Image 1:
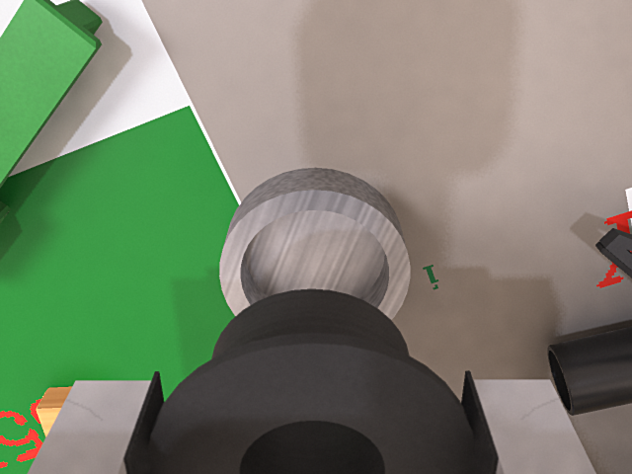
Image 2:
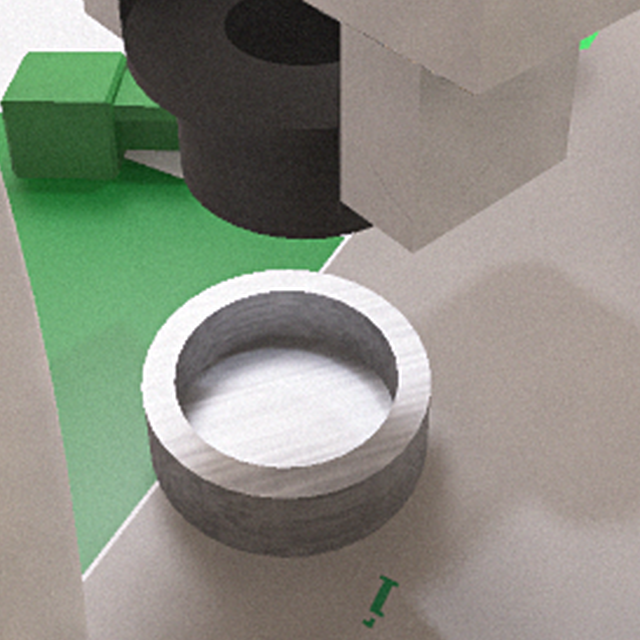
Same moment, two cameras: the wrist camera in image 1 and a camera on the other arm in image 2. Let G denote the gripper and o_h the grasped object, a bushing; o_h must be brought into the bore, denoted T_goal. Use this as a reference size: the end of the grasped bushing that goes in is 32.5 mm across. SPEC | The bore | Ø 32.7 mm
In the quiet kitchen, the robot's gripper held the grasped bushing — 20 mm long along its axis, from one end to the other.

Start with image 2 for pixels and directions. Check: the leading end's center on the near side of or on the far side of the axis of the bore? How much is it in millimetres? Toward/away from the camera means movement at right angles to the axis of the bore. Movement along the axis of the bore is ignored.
far side, 3.1 mm
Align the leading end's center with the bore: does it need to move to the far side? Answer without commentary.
no
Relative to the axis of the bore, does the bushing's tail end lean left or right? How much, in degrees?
right, 1°
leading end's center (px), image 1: (310, 372)
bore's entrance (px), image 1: (314, 277)
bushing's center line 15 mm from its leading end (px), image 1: (311, 443)
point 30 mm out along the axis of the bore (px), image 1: (313, 368)
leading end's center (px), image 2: (303, 154)
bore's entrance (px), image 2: (285, 370)
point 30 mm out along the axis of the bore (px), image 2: (279, 209)
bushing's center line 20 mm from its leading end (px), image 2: (303, 24)
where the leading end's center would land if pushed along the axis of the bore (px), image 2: (308, 353)
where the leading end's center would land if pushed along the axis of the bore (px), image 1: (313, 259)
